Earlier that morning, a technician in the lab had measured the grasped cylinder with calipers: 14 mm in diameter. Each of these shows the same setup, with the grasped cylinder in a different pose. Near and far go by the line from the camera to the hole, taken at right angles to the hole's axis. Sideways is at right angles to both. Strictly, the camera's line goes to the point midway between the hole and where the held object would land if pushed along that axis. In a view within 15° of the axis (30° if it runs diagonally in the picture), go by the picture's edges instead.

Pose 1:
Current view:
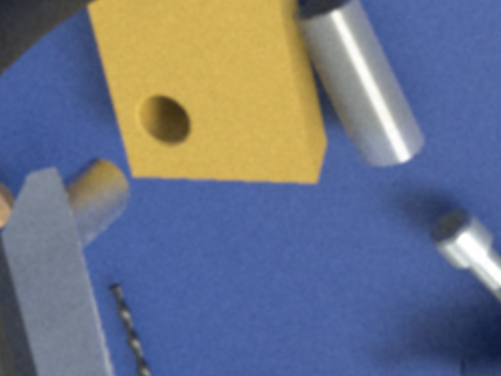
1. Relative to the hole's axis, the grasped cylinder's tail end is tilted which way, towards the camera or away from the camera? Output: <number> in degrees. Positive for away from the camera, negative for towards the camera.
-2
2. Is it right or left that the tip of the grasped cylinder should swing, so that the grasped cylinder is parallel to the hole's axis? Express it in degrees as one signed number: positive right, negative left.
-10
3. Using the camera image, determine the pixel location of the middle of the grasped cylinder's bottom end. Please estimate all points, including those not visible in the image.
(103, 186)
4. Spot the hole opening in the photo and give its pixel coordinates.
(162, 120)
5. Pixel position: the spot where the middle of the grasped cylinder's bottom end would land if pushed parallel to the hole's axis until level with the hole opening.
(145, 123)

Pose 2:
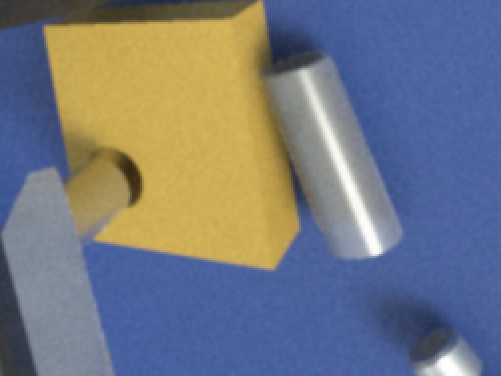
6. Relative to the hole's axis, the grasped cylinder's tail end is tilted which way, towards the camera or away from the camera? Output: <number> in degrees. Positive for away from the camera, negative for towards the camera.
0
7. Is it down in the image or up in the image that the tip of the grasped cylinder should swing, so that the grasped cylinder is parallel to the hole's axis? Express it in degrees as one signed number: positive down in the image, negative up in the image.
0
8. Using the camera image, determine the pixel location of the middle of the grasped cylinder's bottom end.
(103, 186)
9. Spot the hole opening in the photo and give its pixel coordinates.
(114, 177)
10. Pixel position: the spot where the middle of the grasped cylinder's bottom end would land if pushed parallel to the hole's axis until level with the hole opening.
(114, 177)

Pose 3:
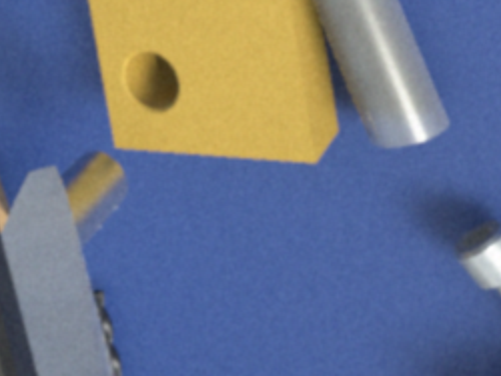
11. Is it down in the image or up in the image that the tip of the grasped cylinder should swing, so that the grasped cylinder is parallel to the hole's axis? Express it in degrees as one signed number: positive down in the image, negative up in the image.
6
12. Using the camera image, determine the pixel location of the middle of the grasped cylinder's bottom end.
(101, 177)
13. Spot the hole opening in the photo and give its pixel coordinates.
(150, 81)
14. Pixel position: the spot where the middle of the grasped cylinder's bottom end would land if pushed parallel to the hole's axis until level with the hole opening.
(124, 158)
